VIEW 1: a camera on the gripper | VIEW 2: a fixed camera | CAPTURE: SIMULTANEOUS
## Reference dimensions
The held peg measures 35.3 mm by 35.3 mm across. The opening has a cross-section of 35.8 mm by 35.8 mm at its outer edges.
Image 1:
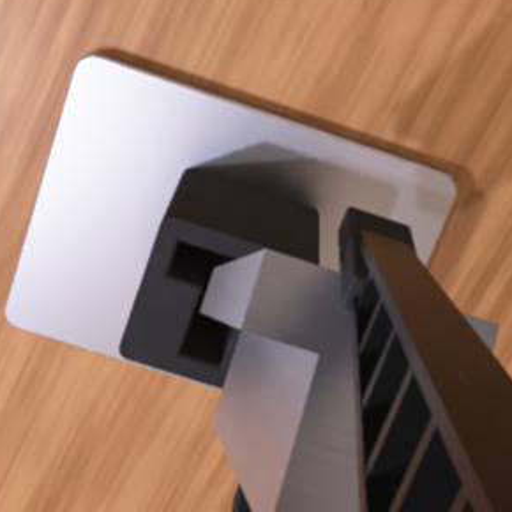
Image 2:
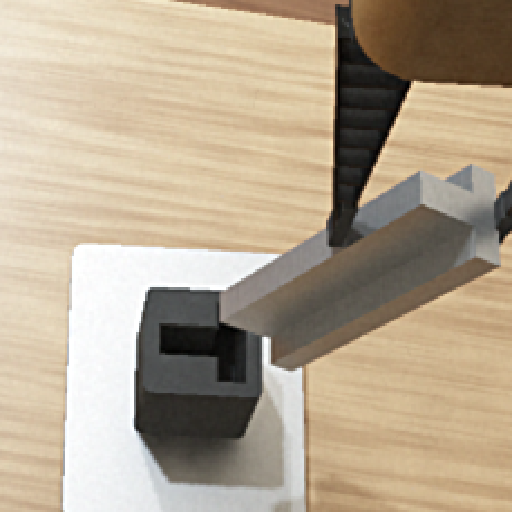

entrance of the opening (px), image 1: [217, 311]
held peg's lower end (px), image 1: [258, 358]
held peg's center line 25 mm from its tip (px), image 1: [271, 366]
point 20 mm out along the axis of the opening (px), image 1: [209, 348]
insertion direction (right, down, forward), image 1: [0.00, -0.25, 0.97]
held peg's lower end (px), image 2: [256, 319]
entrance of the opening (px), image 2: [203, 341]
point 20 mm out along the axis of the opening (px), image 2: [210, 318]
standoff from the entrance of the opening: 42 mm
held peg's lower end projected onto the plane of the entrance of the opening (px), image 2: [238, 366]
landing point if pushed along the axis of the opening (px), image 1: [268, 280]

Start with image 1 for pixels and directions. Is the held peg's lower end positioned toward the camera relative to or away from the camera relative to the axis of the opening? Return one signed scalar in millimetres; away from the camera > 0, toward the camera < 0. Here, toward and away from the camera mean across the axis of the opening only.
-13

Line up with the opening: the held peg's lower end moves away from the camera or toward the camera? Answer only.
away

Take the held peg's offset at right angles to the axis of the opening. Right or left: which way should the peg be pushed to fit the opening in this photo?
It should be pushed to the left.

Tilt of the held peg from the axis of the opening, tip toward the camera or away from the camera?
away

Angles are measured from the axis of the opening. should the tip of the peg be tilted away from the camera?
no

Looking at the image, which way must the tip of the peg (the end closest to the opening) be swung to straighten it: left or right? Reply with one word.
right

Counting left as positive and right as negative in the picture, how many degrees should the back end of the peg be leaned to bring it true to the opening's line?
5.7°

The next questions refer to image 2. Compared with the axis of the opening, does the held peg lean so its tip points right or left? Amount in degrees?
28.7° left

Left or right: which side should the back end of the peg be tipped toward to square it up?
Left
